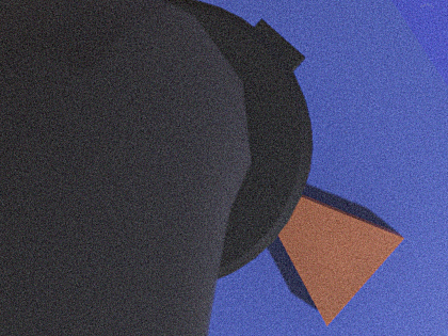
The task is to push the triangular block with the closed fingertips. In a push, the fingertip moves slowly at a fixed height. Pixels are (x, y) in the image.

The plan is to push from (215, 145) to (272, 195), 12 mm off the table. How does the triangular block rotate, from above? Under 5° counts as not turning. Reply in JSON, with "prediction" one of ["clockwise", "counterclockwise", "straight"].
{"prediction": "straight"}
